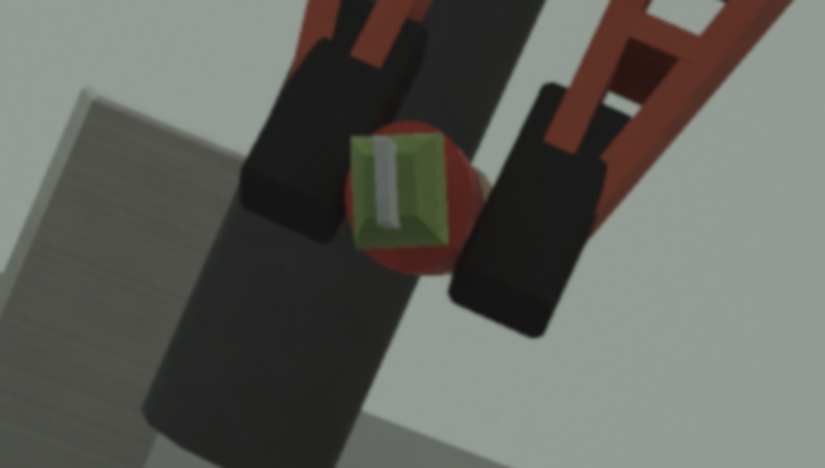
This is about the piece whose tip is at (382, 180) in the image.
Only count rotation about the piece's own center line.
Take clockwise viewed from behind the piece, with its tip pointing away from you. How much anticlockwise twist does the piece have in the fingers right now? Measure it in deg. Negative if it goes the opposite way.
-26.8
